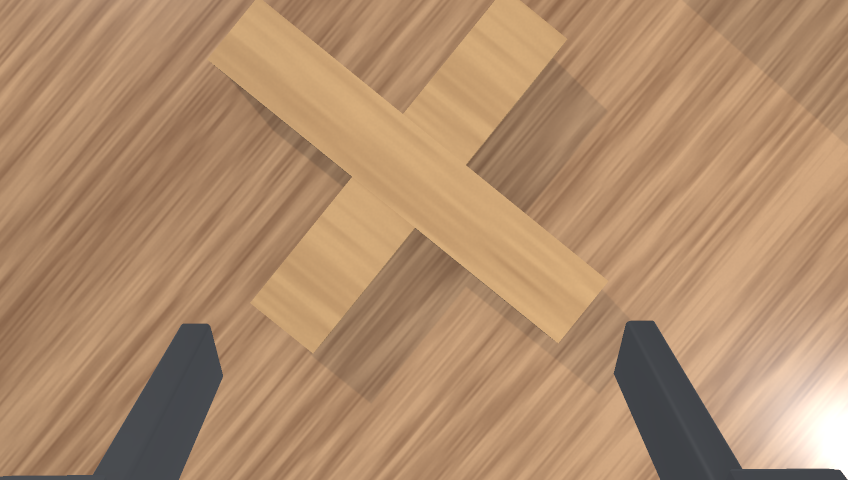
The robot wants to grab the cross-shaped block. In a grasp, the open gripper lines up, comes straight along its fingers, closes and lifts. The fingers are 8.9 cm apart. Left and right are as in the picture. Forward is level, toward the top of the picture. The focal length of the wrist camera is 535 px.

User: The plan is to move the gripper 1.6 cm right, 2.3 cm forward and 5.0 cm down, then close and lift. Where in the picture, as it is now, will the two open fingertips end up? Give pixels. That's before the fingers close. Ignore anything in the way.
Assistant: [326, 242] and [609, 241]

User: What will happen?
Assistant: A finger hits the cross-shaped block on the way in.

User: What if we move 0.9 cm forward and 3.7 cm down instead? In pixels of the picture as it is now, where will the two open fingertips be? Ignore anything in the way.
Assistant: [265, 292] and [571, 290]

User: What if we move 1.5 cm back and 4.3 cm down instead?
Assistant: [271, 371] and [565, 369]

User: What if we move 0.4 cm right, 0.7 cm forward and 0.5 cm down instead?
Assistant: [243, 315] and [629, 313]
